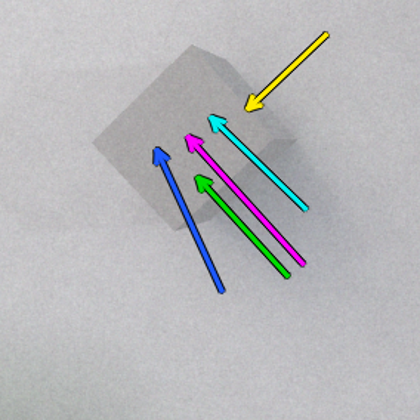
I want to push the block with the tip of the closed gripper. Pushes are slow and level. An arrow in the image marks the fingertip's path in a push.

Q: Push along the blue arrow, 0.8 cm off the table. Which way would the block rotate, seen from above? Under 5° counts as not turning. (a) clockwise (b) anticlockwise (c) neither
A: a
